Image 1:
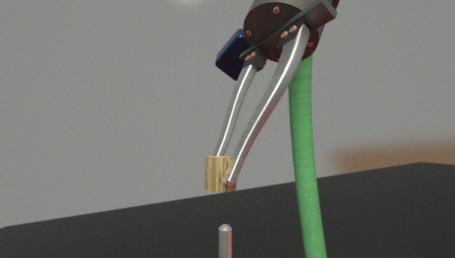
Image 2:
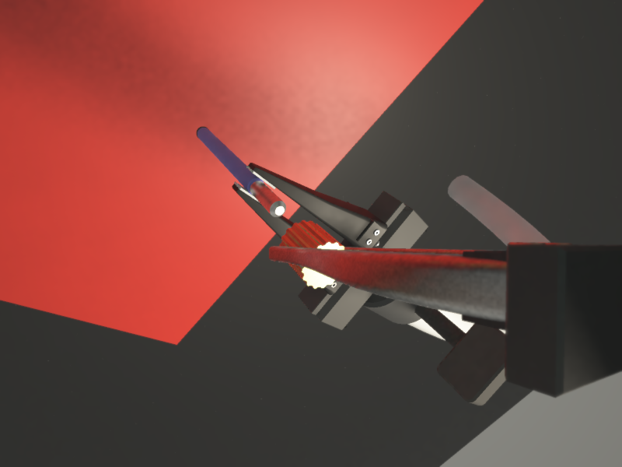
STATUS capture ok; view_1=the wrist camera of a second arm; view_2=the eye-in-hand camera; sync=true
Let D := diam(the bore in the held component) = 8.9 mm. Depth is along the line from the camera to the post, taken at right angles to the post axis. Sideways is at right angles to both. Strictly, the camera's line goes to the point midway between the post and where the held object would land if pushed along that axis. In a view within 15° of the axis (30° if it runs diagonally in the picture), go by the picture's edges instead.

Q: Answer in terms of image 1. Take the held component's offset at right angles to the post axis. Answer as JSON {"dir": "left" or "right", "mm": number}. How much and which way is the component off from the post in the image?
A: {"dir": "left", "mm": 3.3}
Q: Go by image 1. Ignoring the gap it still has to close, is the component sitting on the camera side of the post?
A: Yes
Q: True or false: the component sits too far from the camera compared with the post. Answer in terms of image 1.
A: False
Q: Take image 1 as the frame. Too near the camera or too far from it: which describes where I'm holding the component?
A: Too near the camera.
